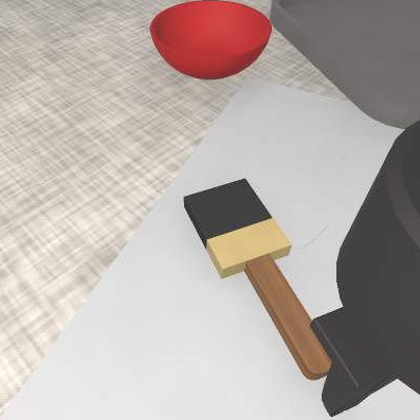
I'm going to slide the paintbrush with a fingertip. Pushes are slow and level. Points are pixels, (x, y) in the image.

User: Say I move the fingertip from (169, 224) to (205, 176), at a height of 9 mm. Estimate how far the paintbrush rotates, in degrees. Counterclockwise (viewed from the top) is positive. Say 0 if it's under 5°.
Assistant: -16
